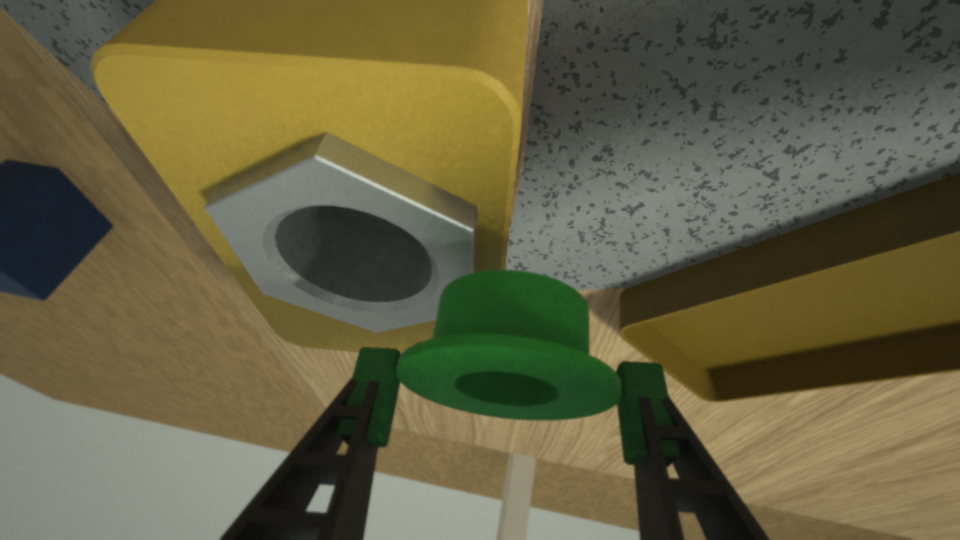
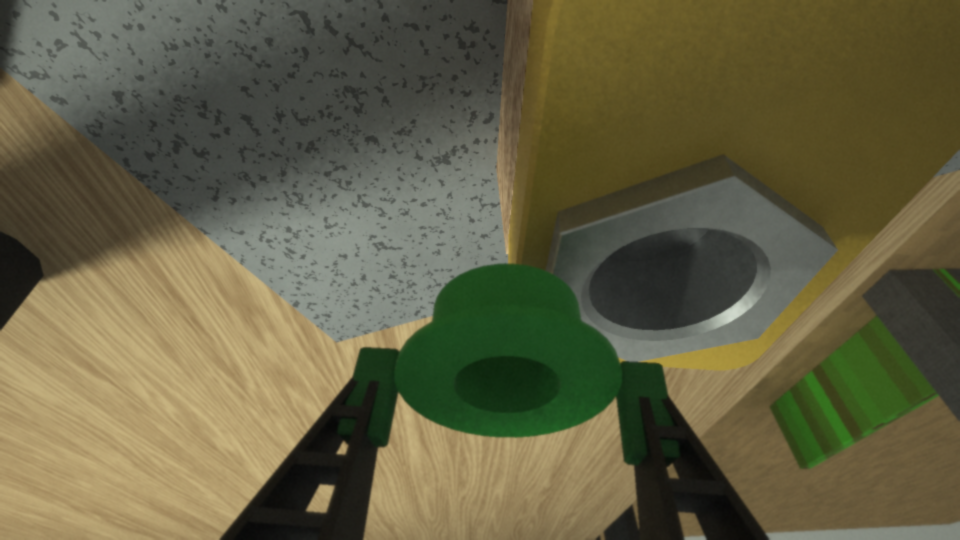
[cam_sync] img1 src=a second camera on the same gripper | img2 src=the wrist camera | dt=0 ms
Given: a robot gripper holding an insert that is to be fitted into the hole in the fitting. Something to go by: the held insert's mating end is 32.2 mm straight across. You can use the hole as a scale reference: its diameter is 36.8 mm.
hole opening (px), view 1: (353, 267)
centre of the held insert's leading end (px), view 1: (513, 309)
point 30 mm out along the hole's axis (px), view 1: (313, 389)
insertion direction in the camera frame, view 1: [0.09, -0.80, 0.59]
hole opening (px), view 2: (670, 292)
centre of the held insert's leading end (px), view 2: (505, 315)
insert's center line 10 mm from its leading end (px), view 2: (506, 353)
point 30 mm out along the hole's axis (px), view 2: (706, 418)
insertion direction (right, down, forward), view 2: [0.06, -0.75, 0.66]
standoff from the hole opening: 0.86 cm
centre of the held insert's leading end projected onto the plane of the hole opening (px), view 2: (506, 286)
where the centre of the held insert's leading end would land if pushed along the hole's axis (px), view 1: (514, 277)
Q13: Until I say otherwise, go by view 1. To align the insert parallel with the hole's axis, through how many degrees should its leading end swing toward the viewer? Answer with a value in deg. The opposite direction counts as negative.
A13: -4
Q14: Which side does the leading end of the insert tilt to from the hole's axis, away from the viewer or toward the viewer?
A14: toward
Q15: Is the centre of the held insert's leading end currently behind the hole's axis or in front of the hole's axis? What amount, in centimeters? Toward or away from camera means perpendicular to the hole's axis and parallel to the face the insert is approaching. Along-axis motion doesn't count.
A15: 0.79 cm in front
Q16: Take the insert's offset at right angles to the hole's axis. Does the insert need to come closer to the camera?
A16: No.
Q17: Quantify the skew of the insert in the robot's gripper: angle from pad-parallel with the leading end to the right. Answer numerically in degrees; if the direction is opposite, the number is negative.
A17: +3
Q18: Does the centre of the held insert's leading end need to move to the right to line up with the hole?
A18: no
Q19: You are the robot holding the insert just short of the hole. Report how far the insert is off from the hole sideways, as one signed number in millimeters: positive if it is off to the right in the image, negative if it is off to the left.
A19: +37.1 mm
